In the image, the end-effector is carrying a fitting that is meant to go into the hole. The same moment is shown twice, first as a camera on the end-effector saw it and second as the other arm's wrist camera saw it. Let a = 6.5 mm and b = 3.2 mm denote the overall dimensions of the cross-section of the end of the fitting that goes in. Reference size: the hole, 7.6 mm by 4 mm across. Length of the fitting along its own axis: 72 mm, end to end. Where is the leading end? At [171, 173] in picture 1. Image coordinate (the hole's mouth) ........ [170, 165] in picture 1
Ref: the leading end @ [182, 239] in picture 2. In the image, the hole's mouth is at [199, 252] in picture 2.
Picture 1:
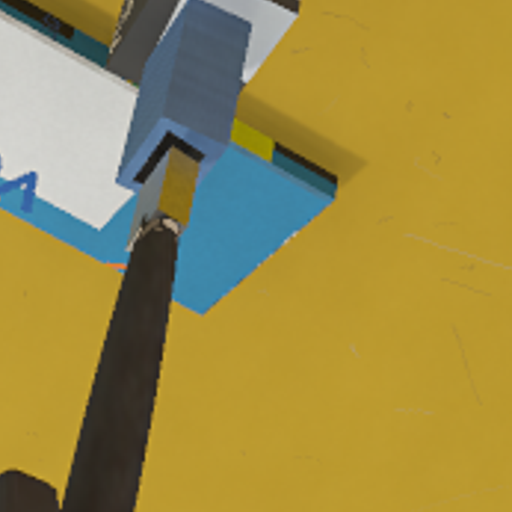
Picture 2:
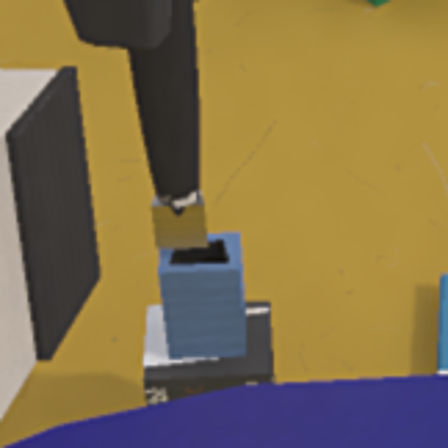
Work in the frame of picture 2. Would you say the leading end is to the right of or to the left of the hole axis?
Left

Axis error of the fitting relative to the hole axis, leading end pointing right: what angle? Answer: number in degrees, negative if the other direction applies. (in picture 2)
0

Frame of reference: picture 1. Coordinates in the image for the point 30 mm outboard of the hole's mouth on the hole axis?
[111, 426]

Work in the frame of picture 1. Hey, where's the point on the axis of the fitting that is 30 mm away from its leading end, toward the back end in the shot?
[112, 442]

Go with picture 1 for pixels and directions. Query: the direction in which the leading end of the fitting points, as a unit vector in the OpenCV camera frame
[0.24, -0.73, 0.64]

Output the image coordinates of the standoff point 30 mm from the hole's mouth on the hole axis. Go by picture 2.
[182, 78]

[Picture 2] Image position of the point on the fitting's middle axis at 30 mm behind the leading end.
[163, 62]

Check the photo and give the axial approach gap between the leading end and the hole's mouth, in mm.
3 mm

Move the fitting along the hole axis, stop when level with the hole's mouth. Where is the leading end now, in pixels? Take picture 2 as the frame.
[184, 254]

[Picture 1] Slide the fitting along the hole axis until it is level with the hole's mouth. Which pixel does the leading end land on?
[176, 151]
